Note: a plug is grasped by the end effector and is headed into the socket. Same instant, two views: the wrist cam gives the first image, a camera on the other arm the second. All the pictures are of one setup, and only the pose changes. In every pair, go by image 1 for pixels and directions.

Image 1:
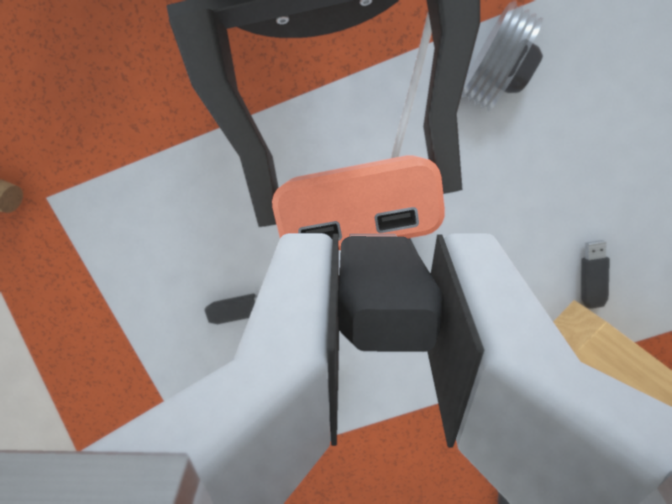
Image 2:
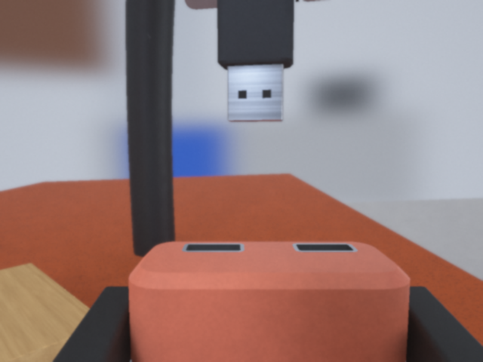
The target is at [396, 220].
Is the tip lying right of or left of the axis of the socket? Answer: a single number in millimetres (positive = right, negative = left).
-10.0
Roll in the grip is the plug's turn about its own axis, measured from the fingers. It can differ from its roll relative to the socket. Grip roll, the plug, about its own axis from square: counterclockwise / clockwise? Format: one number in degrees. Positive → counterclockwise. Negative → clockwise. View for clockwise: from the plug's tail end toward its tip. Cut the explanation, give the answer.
0
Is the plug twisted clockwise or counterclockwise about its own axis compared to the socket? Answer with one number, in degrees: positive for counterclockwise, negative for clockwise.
-10
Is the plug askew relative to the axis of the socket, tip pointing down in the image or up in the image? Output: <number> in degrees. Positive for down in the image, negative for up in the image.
0
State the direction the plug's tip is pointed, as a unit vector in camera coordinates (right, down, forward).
[0.03, -0.28, 0.96]
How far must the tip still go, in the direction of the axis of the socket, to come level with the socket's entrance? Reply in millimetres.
29.5 mm

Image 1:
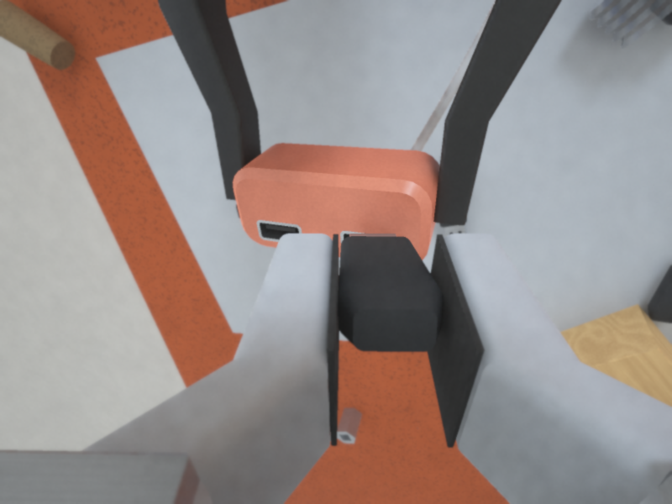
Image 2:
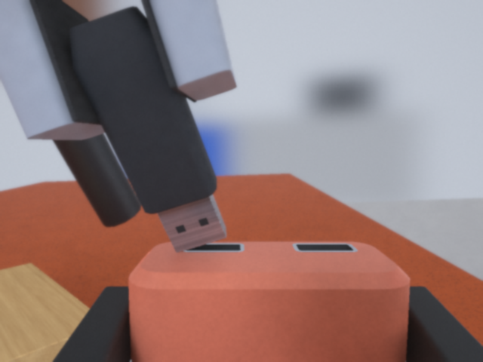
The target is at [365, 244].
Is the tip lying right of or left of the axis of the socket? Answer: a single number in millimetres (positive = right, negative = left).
1.3
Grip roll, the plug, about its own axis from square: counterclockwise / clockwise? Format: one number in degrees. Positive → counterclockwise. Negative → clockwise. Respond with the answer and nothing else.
0
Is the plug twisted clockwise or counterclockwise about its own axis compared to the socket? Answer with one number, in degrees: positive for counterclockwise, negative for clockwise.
0
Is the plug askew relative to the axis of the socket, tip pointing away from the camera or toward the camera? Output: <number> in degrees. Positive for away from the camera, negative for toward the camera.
25
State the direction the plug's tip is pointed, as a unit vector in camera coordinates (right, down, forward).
[0.03, -0.28, 0.96]
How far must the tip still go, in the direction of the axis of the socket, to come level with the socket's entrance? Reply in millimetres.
2.5 mm
